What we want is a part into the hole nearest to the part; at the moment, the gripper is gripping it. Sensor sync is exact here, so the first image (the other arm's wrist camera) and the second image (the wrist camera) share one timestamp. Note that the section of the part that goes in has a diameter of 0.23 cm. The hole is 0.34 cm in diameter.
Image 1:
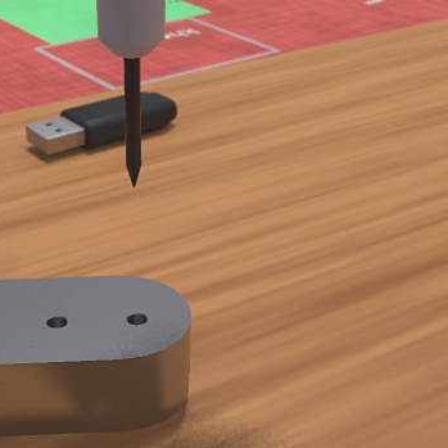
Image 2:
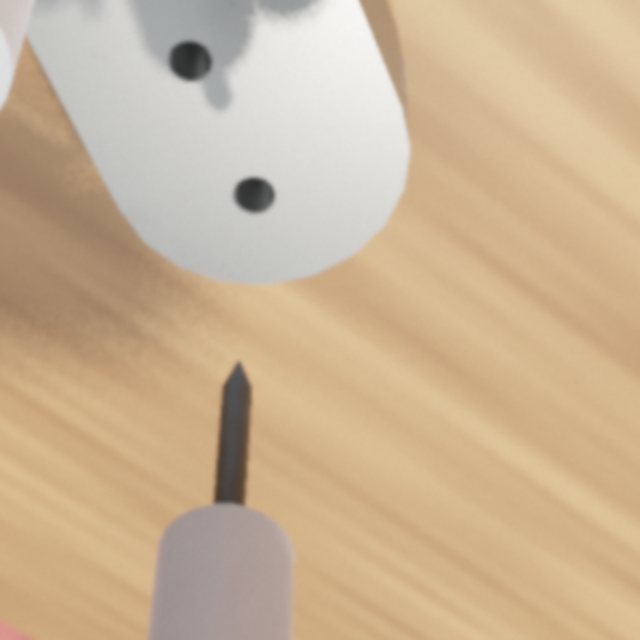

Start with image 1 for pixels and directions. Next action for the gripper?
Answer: It's lined up and straight, so slide it straight in.
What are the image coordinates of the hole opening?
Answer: [137, 318]
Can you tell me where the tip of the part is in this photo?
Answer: [134, 186]
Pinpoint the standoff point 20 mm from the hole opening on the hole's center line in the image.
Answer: [135, 209]
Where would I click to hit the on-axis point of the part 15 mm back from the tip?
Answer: [132, 86]
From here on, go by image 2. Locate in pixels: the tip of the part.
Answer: [239, 362]
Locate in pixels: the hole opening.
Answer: [254, 195]
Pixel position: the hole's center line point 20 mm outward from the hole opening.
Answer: [245, 332]
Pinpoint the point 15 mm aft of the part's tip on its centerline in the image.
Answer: [230, 491]
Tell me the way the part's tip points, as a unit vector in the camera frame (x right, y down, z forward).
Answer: [0.07, -0.65, 0.76]
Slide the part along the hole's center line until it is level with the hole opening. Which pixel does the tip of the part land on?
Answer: [250, 195]
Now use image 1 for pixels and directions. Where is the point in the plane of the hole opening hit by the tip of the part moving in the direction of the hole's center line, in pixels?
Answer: [136, 319]
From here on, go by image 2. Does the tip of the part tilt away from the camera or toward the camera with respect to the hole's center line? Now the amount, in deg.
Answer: 0°
